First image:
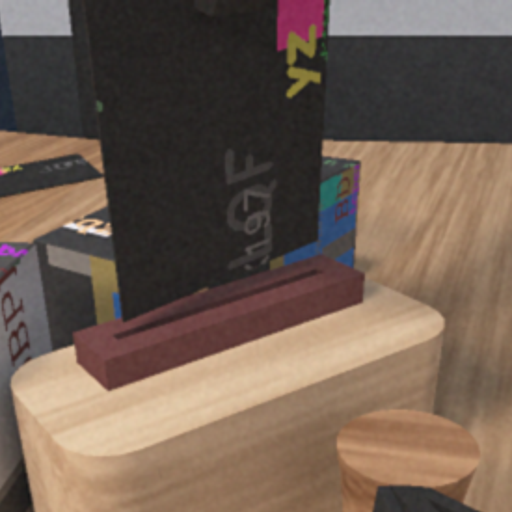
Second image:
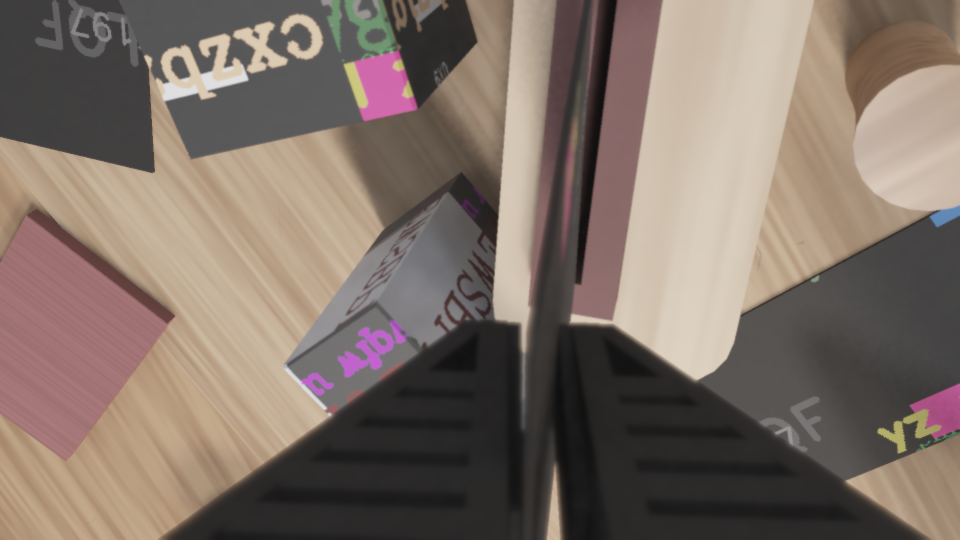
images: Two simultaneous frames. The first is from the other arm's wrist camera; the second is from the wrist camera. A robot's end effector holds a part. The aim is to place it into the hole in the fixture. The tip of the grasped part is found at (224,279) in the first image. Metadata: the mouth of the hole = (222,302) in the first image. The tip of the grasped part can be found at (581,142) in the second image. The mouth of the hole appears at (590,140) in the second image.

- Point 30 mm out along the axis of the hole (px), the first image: (219,171)
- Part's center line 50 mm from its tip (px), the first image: (217,47)
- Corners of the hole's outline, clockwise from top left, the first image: (111,335), (316,268), (324,272), (117,340)
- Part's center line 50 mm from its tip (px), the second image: (557,329)
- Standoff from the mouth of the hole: 5 mm
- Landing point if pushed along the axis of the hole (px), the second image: (585,132)
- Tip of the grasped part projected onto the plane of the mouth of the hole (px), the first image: (224,299)
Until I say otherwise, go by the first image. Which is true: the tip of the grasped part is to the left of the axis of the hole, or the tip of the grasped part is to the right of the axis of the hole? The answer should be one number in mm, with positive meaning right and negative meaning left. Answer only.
0
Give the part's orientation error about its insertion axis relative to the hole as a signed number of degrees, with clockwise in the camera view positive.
-3°
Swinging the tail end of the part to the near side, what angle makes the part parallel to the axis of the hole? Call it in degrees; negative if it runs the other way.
-7
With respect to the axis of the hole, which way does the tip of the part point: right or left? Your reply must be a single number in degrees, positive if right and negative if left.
0
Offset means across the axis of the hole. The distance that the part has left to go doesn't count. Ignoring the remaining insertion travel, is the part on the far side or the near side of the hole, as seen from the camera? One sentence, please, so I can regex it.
It is on the far side.
